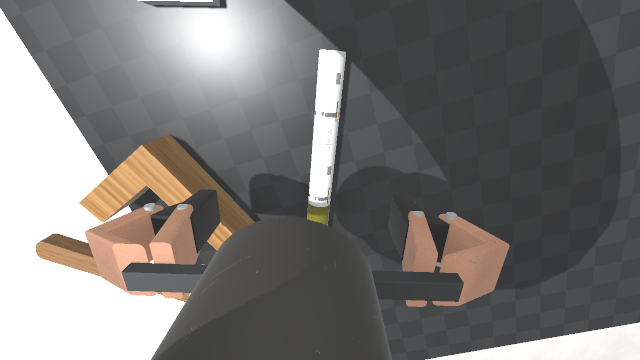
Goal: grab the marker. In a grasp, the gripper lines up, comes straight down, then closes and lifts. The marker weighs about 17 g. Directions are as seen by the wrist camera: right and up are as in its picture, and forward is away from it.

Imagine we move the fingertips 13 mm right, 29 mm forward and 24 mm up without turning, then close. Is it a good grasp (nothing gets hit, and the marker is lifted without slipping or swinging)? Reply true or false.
false

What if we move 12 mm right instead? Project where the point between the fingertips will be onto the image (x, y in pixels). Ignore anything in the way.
(325, 209)

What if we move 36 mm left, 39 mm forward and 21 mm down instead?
(255, 232)

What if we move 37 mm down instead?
(304, 274)
